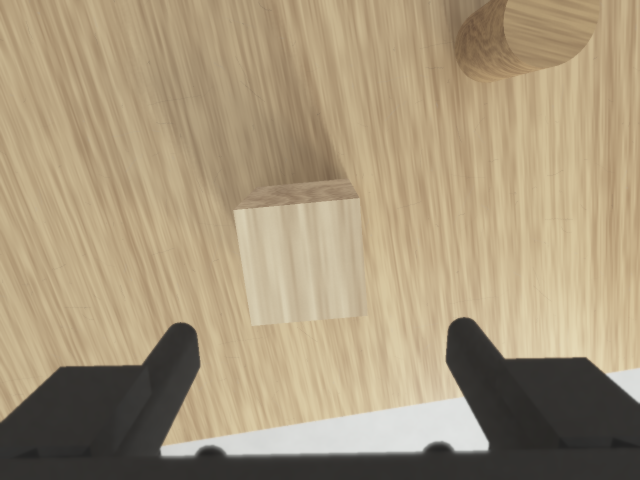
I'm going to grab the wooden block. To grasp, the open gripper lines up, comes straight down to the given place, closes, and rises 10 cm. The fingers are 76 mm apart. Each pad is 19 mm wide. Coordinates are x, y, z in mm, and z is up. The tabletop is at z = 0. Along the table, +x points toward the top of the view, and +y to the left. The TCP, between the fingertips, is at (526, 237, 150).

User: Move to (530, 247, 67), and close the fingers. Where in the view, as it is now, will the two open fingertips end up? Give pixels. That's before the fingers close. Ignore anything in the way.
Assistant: (225, 252) and (375, 250)

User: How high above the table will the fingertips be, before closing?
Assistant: 67 mm

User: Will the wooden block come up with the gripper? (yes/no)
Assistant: yes
